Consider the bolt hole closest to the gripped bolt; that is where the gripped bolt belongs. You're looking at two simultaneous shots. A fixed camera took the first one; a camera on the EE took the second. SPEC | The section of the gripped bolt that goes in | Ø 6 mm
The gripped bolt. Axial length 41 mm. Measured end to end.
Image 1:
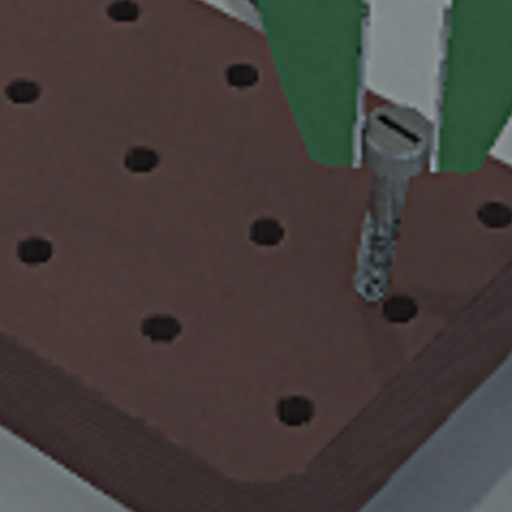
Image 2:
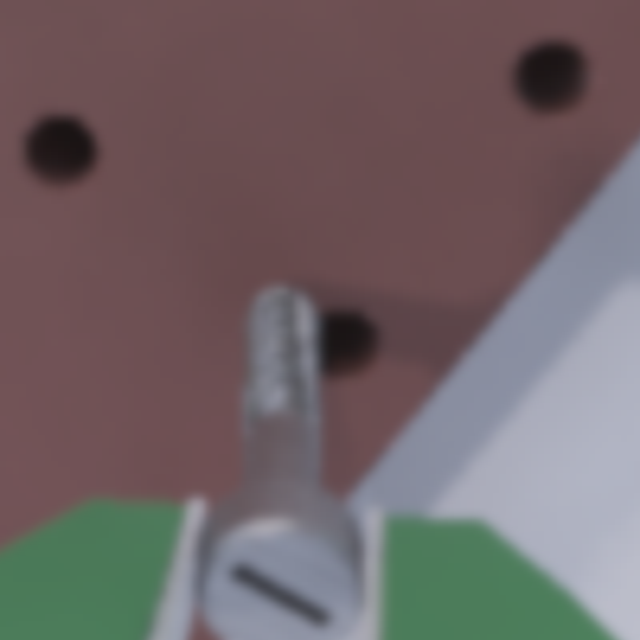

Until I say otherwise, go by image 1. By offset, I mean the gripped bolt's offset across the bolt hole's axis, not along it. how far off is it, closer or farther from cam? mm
farther, 3.0 mm
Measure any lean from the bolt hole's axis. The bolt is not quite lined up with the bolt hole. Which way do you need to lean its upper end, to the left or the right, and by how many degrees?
To the left, 4°
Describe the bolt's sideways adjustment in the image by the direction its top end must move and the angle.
Left, 4°
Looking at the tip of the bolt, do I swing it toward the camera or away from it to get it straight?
Toward
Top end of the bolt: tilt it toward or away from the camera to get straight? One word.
away
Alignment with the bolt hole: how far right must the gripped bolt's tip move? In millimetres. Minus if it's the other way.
5.3
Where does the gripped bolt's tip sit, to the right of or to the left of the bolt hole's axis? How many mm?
5.3 mm left
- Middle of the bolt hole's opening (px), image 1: (399, 308)
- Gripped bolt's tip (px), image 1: (370, 287)
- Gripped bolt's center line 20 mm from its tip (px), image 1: (383, 214)
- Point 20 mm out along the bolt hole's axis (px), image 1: (406, 227)
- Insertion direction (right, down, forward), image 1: [0.00, 0.59, 0.81]
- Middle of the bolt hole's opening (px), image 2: (343, 345)
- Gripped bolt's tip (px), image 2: (282, 317)
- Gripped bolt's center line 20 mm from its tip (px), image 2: (281, 435)
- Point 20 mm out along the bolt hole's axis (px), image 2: (334, 444)
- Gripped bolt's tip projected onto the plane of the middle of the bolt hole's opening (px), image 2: (283, 310)
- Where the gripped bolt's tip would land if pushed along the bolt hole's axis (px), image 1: (370, 293)
